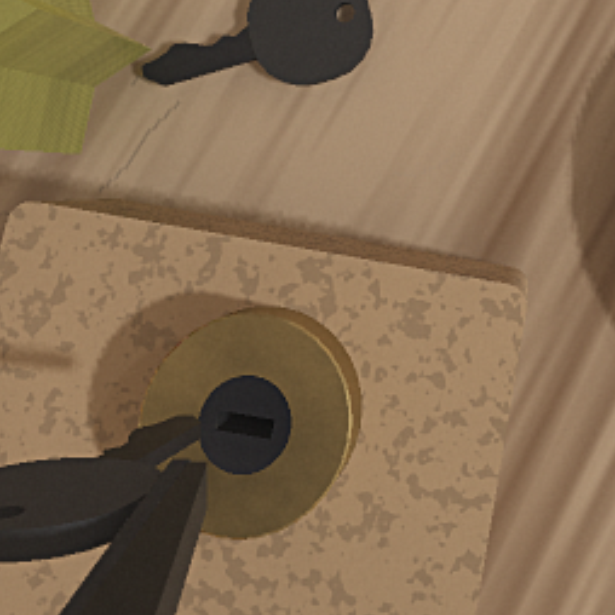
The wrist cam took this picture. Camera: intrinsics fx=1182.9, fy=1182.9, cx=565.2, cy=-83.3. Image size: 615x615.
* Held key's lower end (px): [184, 423]
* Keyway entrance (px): [244, 424]
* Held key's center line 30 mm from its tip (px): [60, 495]
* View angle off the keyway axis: 16°
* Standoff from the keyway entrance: 11.7 mm
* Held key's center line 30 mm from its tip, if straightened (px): [107, 475]
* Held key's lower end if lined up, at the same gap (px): [224, 441]
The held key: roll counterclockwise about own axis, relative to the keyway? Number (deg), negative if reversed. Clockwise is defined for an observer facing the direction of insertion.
10
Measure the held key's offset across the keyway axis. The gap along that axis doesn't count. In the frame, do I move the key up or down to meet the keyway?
down
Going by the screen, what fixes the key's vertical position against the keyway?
Bring it lower
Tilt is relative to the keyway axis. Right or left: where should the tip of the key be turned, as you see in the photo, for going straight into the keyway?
left
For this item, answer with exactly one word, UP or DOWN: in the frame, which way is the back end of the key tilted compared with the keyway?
DOWN
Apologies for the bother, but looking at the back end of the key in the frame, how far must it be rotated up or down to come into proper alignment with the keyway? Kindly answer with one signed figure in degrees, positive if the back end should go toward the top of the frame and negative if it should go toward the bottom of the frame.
+4°
